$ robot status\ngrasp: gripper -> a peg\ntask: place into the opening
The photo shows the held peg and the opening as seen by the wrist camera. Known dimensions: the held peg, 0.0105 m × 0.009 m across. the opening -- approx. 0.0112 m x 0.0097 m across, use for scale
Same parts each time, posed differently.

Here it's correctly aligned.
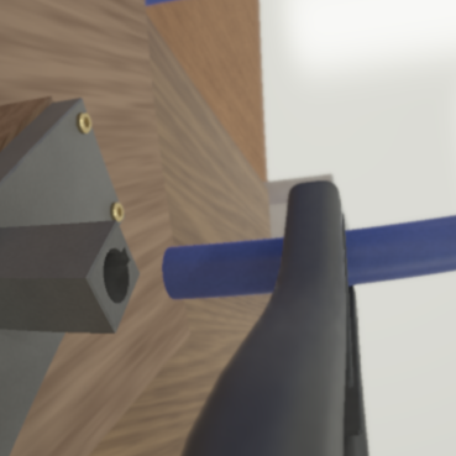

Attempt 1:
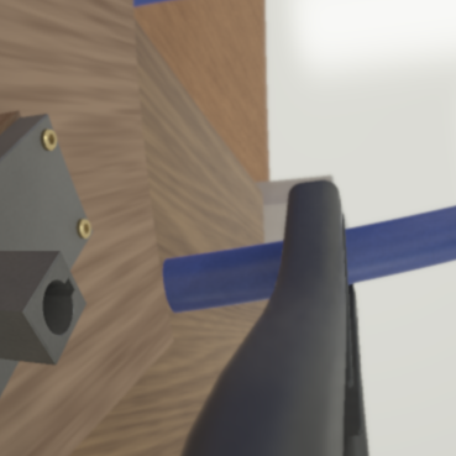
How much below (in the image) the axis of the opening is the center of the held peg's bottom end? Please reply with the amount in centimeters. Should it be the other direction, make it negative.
-0.38
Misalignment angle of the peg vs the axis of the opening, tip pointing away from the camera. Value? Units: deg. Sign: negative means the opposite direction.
-7
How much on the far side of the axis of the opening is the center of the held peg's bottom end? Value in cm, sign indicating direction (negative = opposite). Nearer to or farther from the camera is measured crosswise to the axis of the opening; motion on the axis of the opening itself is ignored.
0.10
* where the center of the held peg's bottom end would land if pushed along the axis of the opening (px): (61,286)
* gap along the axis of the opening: 2.14 cm

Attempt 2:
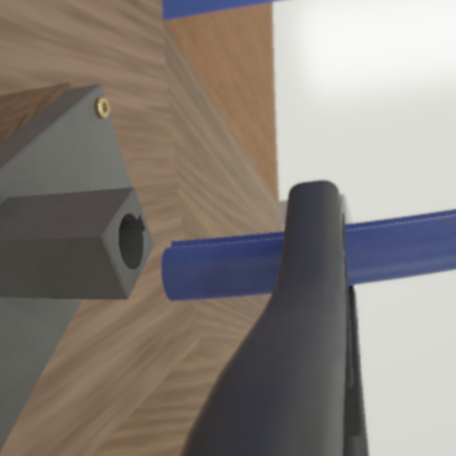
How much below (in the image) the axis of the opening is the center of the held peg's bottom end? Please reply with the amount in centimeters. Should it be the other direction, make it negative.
0.59
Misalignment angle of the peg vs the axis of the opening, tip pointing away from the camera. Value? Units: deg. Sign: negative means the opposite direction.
-5
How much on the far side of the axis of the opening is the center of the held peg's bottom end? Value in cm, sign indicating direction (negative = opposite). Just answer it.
-0.19
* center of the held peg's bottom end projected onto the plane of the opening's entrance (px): (129,275)
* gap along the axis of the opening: 0.76 cm

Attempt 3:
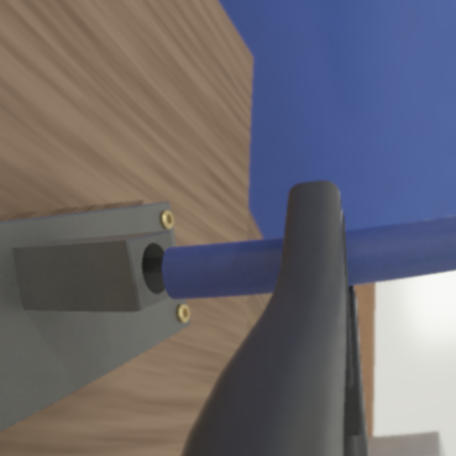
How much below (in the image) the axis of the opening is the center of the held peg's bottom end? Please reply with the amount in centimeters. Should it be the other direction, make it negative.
0.11
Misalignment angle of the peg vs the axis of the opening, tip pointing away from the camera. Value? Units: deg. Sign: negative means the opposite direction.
-9
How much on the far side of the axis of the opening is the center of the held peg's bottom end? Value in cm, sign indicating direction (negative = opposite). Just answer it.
-0.80
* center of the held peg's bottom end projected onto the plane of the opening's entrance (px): (133,275)
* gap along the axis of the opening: 0.81 cm

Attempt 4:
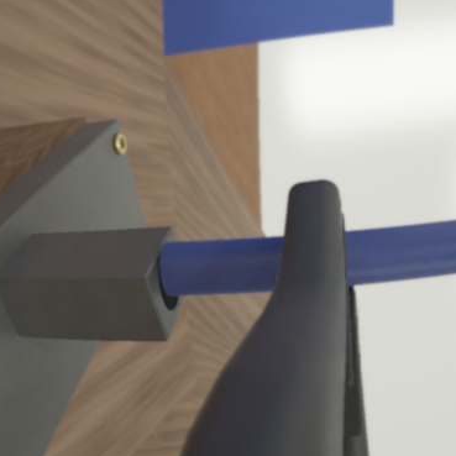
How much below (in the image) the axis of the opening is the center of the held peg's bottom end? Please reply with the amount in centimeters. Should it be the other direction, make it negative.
-0.22
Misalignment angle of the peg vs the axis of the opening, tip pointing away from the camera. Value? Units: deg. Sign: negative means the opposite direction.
-4
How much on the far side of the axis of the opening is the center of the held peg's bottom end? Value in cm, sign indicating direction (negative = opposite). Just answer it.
-0.23
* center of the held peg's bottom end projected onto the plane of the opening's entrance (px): (164,268)
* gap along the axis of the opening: 0.07 cm

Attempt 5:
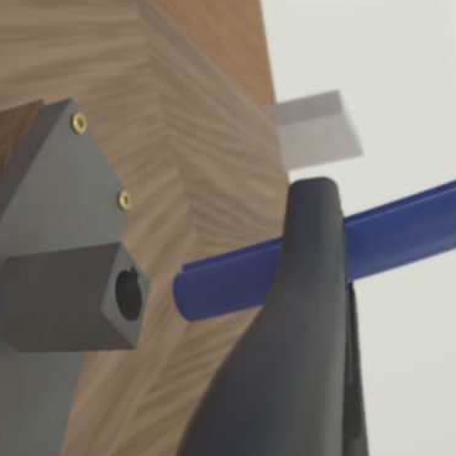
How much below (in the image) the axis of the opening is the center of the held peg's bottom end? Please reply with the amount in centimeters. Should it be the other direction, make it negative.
0.15
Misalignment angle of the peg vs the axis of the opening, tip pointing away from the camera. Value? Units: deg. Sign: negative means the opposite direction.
6
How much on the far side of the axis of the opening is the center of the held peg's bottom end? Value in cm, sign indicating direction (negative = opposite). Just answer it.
-0.13
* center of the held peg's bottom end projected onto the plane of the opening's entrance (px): (127,303)
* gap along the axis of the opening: 1.23 cm
